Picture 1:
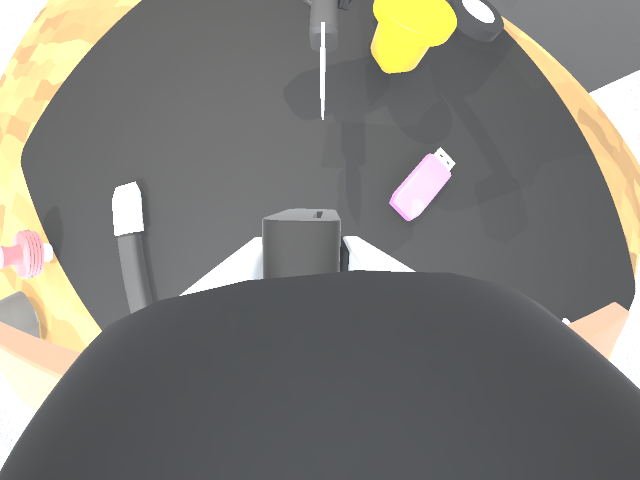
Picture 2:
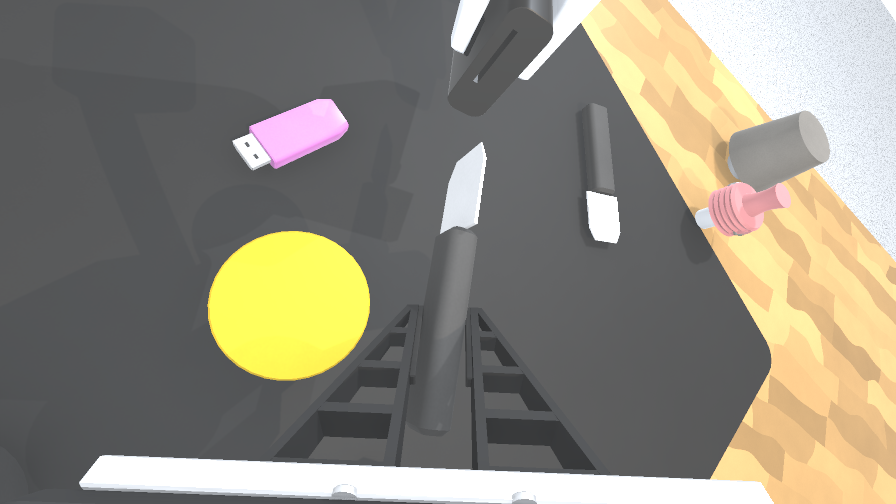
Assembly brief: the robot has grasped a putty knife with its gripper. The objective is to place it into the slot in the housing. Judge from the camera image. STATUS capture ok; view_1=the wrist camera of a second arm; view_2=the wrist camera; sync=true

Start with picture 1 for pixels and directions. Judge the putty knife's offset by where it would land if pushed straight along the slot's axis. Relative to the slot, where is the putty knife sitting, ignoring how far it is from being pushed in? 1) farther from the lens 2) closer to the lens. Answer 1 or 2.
1
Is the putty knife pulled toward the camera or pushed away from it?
pushed
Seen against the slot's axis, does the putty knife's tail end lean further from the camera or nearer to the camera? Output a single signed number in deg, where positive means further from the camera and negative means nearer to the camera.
8
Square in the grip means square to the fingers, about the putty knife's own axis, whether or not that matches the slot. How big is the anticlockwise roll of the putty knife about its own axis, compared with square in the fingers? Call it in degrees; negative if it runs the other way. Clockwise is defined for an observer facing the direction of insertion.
-27
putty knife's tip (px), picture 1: [322, 110]
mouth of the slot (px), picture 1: [318, 214]
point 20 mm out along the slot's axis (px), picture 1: [319, 149]
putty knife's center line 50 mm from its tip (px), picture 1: [324, 16]
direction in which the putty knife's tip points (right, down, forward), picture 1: [-0.02, 1.00, 0.01]
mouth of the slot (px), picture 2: [493, 58]
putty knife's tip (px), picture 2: [468, 153]
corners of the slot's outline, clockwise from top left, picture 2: [513, 29], [518, 32], [477, 83], [473, 80]
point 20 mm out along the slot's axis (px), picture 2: [491, 96]
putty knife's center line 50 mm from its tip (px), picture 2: [449, 278]
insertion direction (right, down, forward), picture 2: [0.09, -0.91, 0.40]
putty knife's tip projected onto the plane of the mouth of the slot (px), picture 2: [475, 81]
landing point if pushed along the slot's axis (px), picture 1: [319, 211]
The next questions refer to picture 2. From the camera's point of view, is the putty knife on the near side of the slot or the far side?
The far side.
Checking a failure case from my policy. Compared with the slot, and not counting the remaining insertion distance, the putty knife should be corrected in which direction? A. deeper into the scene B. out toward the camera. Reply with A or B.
B
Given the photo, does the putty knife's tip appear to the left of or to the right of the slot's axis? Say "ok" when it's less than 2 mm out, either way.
left
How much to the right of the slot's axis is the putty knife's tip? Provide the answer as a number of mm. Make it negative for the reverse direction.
-6.7
